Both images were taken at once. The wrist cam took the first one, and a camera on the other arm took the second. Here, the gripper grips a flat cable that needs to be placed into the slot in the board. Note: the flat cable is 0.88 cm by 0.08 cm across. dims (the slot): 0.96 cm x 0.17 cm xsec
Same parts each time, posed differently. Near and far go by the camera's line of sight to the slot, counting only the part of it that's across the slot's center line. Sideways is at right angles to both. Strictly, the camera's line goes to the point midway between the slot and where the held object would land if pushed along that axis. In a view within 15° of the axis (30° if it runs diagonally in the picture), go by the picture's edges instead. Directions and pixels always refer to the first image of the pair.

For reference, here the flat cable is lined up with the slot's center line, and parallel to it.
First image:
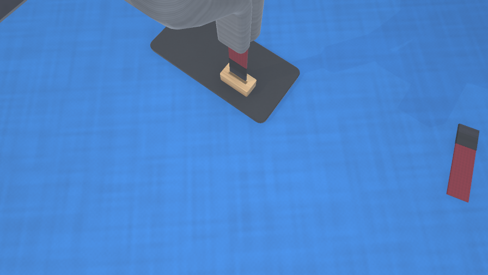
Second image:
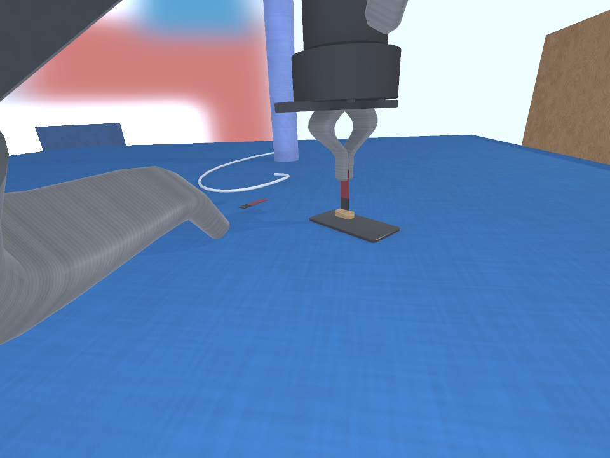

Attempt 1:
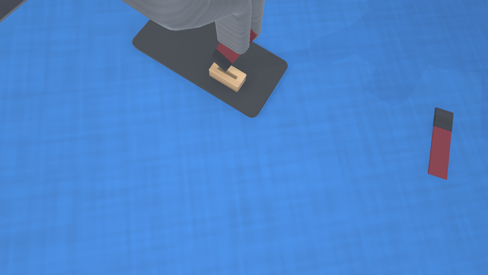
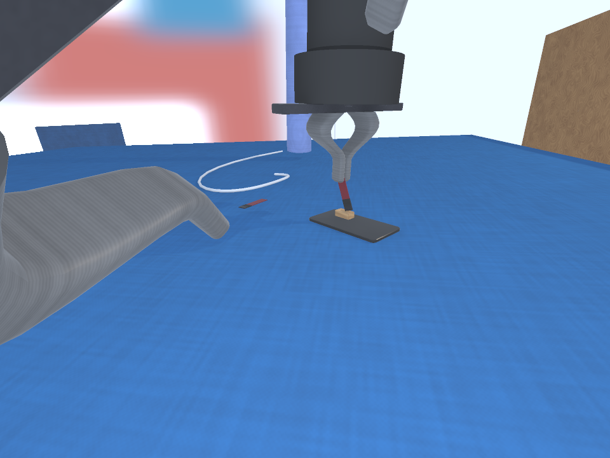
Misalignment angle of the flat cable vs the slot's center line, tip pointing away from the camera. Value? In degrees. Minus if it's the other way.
8.6
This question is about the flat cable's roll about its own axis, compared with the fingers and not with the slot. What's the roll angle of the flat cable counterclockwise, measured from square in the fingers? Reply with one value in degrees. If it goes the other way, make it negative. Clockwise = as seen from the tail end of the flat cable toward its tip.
0.4
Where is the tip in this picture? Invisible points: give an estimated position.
[218, 64]
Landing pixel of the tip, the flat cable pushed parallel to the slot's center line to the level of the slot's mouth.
[218, 66]

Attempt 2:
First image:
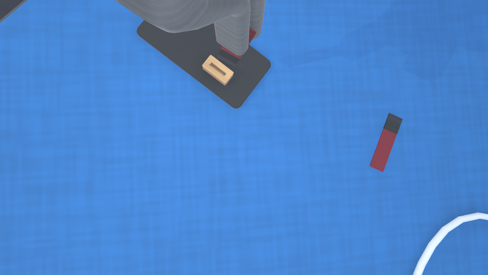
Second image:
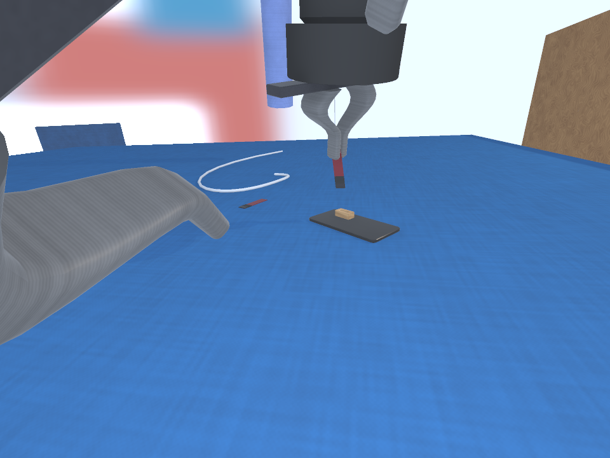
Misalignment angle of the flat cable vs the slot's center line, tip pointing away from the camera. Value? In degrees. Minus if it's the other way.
0.8
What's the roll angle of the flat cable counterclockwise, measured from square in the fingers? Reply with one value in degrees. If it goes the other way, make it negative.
13.8
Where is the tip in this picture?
[226, 61]
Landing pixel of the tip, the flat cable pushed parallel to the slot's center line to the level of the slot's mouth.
[225, 74]

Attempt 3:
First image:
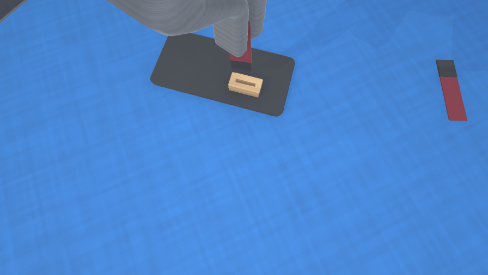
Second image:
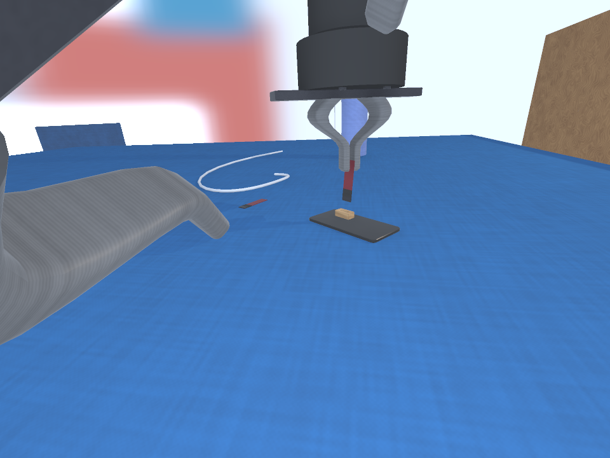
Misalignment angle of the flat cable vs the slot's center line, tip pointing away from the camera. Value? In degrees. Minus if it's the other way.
2.5
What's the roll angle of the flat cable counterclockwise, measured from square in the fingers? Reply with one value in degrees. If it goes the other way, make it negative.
24.8
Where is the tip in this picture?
[242, 72]
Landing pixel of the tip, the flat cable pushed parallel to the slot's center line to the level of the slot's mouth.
[242, 82]

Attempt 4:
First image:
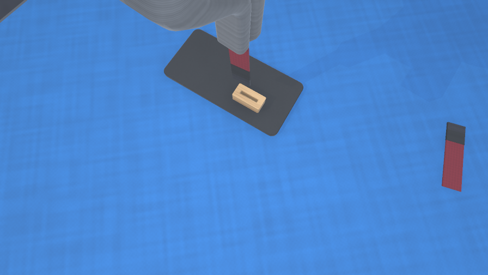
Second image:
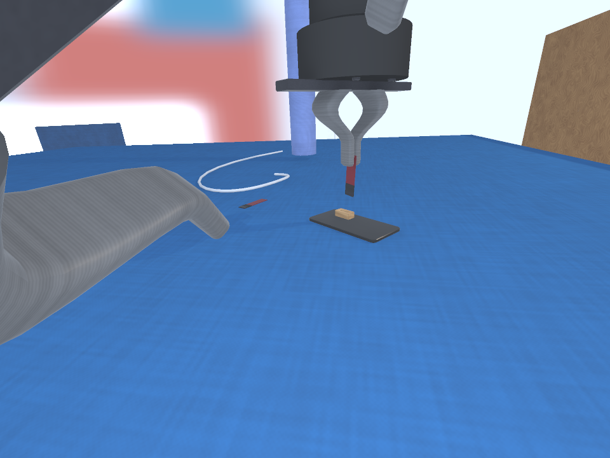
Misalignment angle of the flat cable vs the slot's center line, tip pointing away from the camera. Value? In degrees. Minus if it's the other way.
-6.7
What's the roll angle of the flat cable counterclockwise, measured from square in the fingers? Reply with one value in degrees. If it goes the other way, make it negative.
6.0
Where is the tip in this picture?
[241, 81]
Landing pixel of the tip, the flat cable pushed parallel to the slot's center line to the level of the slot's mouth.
[241, 95]

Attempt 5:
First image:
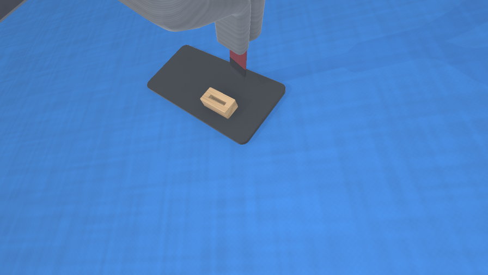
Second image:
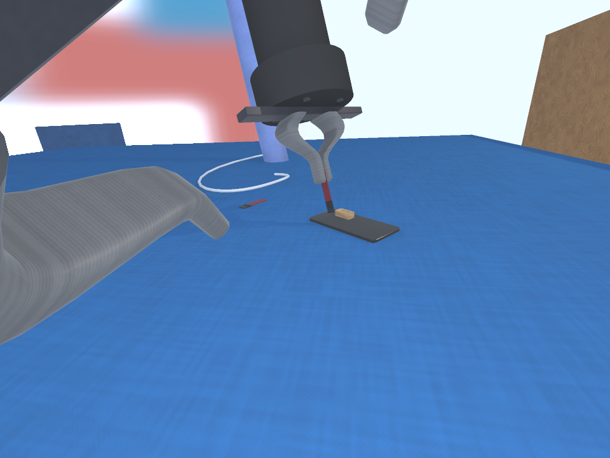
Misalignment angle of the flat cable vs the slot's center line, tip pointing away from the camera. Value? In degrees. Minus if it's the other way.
17.2
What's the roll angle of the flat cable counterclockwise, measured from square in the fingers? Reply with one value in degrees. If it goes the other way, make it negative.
-8.2
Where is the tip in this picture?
[238, 75]
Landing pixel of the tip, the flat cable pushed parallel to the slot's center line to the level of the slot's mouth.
[238, 77]
